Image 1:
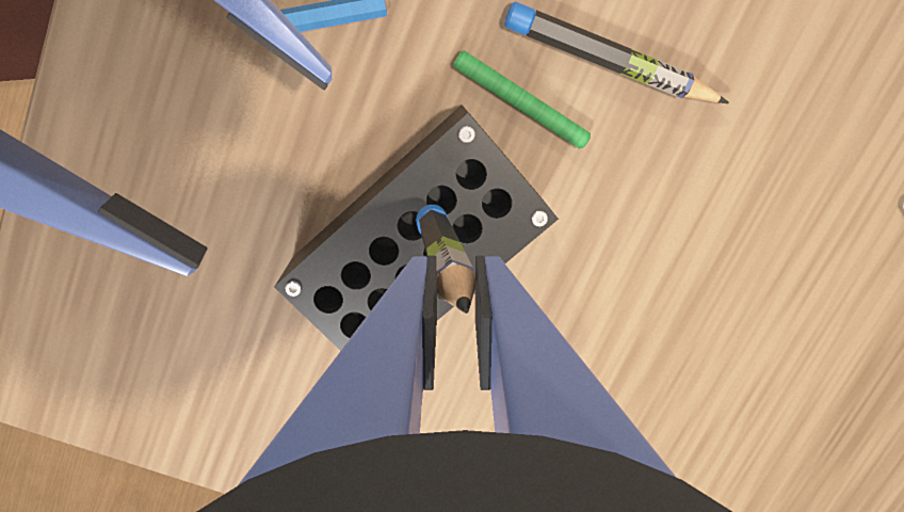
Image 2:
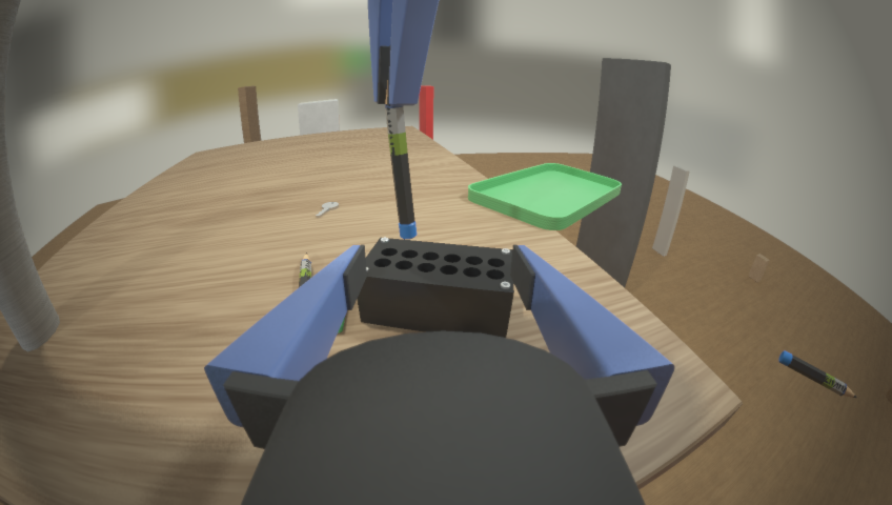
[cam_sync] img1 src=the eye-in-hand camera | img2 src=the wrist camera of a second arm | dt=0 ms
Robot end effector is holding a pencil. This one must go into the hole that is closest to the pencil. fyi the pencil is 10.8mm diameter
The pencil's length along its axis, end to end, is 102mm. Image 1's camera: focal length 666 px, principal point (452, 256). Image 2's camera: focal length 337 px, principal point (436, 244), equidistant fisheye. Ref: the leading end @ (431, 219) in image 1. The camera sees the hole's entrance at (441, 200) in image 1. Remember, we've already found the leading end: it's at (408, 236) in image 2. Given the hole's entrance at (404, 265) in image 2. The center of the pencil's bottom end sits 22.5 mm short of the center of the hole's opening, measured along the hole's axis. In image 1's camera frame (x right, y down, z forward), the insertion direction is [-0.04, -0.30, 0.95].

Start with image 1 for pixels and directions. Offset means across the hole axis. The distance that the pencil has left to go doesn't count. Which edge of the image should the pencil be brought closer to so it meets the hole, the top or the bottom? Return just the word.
top

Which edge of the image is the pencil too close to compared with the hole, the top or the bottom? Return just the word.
bottom

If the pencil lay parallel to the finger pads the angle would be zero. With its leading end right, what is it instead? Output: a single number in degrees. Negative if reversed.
-6

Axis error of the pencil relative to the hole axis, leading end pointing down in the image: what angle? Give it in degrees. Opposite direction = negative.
+3

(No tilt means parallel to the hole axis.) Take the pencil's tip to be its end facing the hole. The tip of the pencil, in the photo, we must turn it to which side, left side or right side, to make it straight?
right

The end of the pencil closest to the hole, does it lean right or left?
It leans left.
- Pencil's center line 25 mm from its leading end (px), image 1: (437, 233)
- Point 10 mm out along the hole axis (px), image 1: (442, 206)
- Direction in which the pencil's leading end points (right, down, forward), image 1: [-0.10, -0.24, 0.97]
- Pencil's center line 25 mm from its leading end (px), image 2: (404, 198)
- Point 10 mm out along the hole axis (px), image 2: (403, 251)
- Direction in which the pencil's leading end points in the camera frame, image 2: [0.07, 0.88, 0.46]
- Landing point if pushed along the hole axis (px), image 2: (409, 266)
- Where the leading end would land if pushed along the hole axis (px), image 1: (430, 205)
